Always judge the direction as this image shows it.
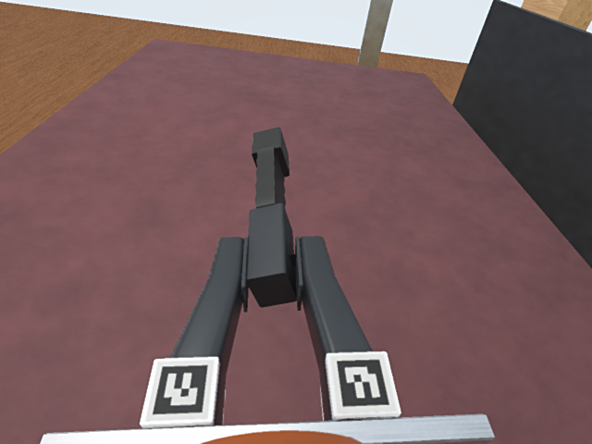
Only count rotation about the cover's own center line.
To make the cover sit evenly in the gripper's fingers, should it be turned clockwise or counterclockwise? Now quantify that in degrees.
Clockwise, 15°

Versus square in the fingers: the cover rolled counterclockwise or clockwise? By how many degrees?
Counterclockwise, 15°
